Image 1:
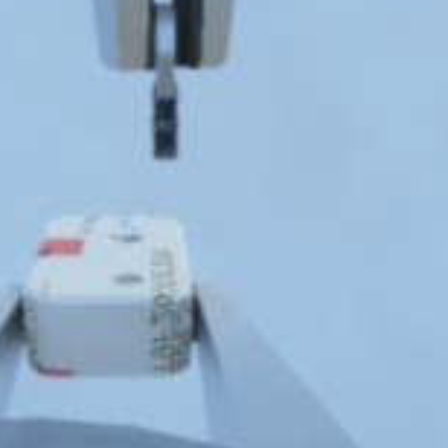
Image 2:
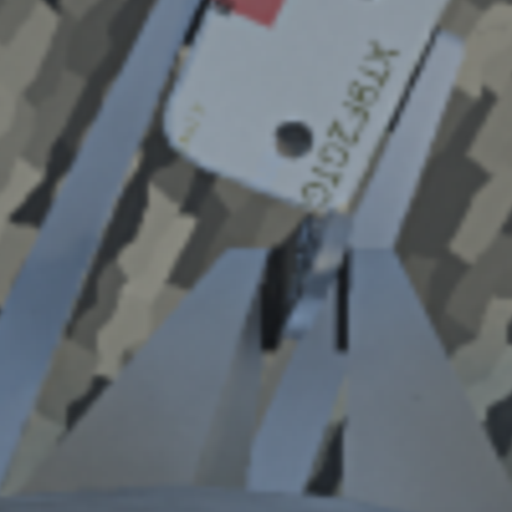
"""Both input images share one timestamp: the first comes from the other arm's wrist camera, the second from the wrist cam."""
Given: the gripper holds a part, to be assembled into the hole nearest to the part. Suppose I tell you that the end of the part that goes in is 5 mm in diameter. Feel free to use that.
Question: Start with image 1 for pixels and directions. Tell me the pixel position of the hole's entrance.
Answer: (127, 279)

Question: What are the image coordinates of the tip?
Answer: (165, 158)

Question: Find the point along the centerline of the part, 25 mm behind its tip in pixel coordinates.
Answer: (164, 15)

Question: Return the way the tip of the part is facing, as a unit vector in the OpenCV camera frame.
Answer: [0.02, 0.94, 0.34]

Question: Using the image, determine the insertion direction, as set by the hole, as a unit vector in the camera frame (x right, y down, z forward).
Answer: [0.00, 0.94, 0.35]

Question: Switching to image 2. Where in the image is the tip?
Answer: (318, 231)

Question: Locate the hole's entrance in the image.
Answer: (293, 139)

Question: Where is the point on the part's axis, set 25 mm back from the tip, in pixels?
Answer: (312, 289)

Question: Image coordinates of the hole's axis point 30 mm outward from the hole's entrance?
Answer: (285, 193)

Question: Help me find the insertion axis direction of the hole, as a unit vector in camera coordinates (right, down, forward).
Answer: [-0.03, -0.35, 0.94]

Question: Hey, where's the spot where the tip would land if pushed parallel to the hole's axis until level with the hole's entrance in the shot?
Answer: (321, 185)

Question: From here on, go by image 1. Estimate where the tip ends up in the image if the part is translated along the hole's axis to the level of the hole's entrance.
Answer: (164, 287)

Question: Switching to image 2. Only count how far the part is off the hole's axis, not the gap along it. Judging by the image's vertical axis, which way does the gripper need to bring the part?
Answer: Up

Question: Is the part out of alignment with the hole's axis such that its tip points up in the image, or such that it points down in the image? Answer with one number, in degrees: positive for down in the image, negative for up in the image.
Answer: 1

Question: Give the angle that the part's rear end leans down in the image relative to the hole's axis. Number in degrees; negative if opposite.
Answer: -1
